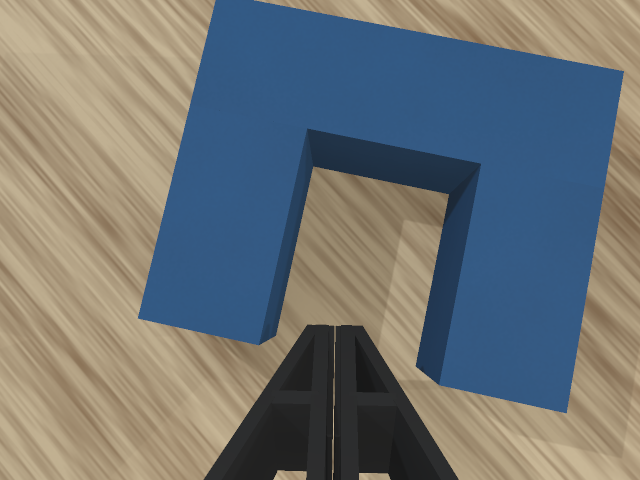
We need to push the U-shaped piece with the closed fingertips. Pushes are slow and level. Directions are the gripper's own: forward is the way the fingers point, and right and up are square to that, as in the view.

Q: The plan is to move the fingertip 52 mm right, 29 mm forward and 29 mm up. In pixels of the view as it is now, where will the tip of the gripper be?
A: (578, 166)

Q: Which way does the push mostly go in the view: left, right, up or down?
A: right

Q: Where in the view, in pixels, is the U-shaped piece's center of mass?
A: (381, 187)

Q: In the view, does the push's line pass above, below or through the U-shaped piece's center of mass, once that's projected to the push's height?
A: Below it

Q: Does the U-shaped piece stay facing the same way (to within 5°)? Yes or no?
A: No
